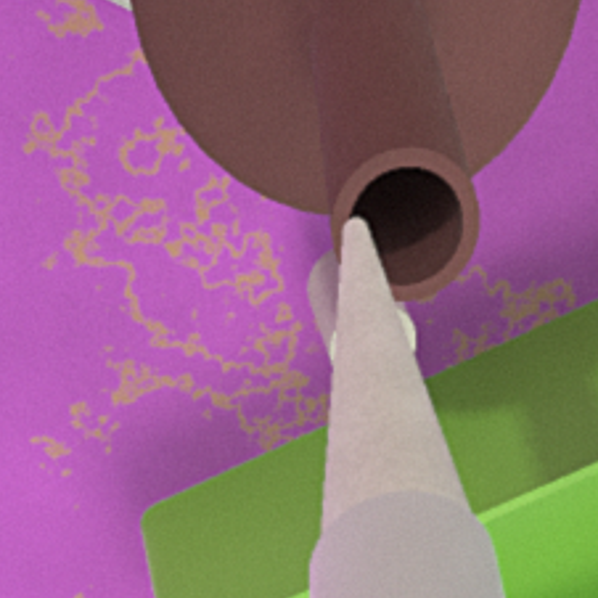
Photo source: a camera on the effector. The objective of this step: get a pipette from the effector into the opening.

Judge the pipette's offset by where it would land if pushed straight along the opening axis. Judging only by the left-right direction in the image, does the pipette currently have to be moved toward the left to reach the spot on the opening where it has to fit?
No

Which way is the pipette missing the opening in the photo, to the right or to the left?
It's missing it to the left.

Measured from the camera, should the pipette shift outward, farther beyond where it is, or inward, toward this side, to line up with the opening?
Outward
